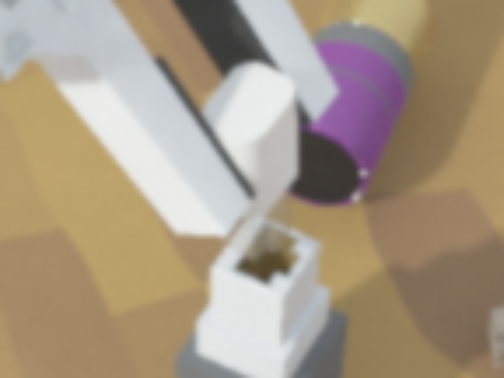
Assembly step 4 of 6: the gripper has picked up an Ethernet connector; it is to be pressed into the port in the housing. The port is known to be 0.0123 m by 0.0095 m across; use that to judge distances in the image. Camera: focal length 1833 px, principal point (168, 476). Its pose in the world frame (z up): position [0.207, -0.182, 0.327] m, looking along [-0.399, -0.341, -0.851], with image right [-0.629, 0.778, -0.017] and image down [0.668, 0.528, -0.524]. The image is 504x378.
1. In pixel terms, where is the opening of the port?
(266, 254)
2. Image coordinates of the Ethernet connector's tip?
(257, 230)
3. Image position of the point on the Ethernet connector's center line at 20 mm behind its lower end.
(252, 163)
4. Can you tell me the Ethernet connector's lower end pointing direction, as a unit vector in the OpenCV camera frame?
[0.08, 0.45, 0.89]
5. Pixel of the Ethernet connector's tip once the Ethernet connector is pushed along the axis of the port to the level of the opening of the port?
(255, 270)
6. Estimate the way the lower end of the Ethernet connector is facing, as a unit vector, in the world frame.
[-0.10, 0.00, -0.99]
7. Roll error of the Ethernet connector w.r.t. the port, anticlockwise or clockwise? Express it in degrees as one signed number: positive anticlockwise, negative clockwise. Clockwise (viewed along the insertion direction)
-5
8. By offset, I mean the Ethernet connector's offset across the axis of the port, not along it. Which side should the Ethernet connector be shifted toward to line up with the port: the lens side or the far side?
the far side
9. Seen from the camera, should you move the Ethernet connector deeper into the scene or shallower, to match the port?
Deeper
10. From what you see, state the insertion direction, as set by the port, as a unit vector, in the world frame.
[0.00, 0.00, -1.00]
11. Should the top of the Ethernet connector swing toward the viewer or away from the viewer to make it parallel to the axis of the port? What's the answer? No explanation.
Away
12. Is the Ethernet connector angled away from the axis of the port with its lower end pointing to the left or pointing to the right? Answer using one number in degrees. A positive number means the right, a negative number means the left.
+3
